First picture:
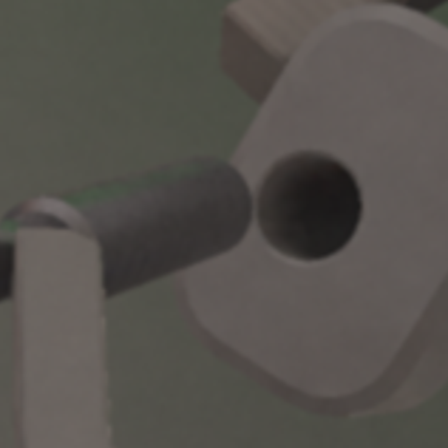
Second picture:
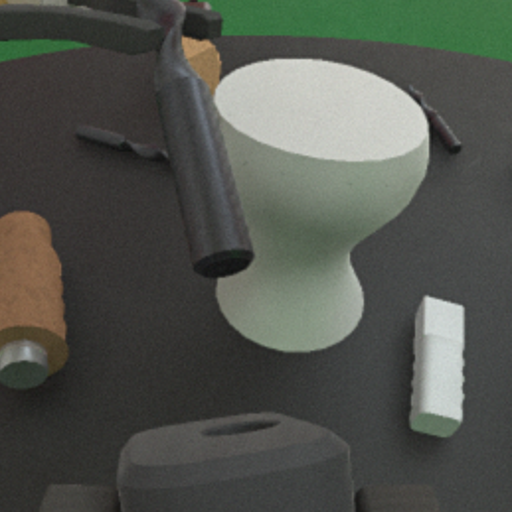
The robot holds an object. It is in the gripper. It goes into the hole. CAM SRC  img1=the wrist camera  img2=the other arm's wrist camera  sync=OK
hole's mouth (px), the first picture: (307,207)
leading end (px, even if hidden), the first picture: (208,205)
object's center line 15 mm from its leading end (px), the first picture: (136,228)
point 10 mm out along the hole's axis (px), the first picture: (277,198)
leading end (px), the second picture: (225,268)
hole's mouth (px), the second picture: (239,427)
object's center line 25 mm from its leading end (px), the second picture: (190,123)
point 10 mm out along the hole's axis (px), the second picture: (228,351)
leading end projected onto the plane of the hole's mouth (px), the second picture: (247,423)
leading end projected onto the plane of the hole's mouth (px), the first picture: (278,223)

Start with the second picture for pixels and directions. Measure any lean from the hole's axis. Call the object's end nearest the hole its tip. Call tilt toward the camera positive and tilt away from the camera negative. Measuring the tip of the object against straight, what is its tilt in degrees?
+11.1°

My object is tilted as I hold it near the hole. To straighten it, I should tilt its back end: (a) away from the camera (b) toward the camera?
b

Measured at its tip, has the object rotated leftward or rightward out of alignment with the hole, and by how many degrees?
Rightward, 4.7°

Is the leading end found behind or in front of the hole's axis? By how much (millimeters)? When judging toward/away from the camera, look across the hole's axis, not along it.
behind, 2.9 mm

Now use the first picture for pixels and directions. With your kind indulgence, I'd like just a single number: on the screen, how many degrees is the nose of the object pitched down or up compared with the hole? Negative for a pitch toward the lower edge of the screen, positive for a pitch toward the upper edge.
+12.0°

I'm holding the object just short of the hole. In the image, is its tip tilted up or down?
Up
